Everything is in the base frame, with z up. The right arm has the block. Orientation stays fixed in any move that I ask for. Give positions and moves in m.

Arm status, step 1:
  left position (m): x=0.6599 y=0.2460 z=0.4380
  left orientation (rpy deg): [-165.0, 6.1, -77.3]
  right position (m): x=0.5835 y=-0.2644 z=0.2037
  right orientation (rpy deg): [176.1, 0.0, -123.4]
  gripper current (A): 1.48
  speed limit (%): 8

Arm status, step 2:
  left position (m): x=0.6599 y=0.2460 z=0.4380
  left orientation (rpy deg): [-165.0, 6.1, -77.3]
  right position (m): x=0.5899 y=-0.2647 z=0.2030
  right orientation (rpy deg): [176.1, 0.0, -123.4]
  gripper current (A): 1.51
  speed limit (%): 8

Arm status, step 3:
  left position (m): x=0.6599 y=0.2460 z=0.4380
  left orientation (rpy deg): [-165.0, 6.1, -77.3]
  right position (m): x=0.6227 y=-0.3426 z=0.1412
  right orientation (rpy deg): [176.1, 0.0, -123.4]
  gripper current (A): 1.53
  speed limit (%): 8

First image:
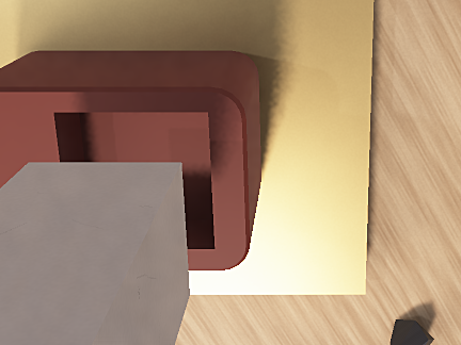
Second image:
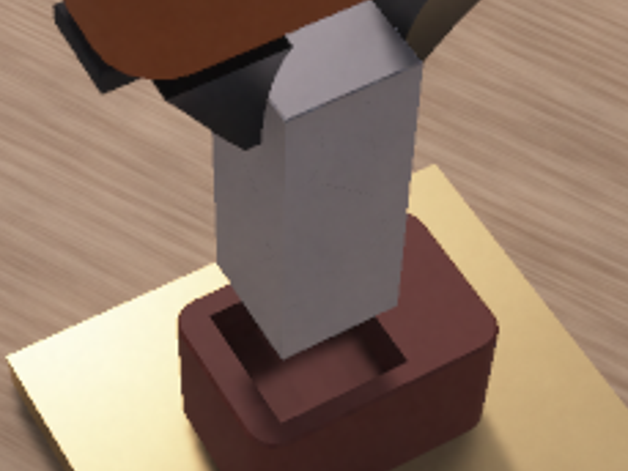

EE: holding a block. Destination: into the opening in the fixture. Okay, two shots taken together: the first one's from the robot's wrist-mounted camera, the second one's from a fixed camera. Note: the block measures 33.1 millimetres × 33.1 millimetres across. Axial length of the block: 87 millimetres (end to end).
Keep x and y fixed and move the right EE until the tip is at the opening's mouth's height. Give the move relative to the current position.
x=0.0000 y=0.0000 z=-0.0209
